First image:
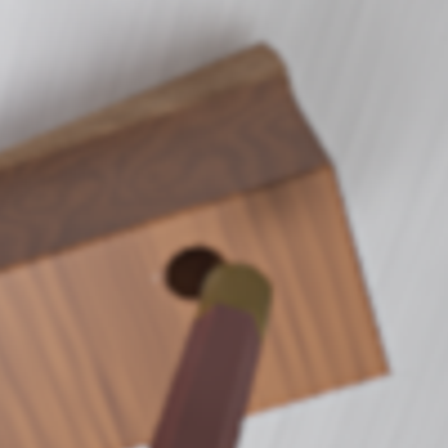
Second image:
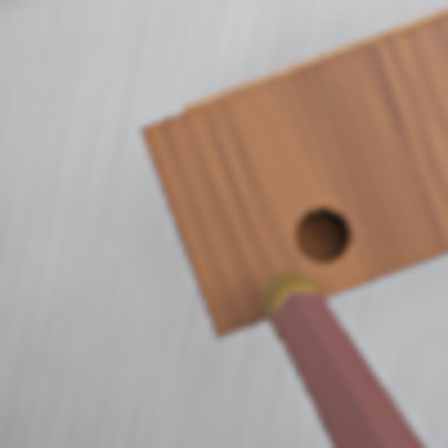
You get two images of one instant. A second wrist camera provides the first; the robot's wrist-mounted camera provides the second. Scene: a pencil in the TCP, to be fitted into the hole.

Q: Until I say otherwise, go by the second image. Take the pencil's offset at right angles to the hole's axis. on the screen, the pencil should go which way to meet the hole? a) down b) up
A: b
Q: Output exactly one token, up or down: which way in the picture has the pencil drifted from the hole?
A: down
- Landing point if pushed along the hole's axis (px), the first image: (220, 234)
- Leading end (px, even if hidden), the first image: (240, 289)
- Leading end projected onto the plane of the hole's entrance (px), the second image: (305, 274)
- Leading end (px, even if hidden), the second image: (289, 297)
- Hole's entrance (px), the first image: (196, 273)
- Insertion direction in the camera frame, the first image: [0.00, -0.43, 0.90]
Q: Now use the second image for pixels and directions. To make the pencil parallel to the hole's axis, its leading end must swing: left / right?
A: Right
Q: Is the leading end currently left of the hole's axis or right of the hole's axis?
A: Left
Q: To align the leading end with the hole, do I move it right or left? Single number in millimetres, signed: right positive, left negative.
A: 4
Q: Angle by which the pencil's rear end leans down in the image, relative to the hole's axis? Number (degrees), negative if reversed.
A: 1
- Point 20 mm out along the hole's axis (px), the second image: (308, 256)
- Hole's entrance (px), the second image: (323, 235)
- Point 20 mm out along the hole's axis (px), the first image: (214, 335)
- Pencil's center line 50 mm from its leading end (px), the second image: (339, 384)
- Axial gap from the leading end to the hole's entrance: 19 mm
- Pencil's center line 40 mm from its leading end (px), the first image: (198, 432)
